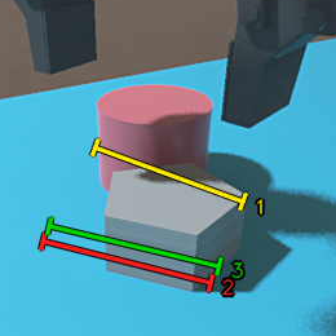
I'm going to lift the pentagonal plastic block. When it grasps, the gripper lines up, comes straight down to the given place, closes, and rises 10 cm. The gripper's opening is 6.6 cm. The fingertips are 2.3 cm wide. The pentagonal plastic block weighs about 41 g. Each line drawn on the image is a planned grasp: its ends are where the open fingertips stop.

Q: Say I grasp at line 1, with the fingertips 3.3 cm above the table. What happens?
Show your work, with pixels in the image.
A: Open fingertips: (95, 147) and (242, 201)
Way in: clear.
Between the pads: nothing. They close 0.9 cm short of it.
Answer: The fingers miss it, and close on air.
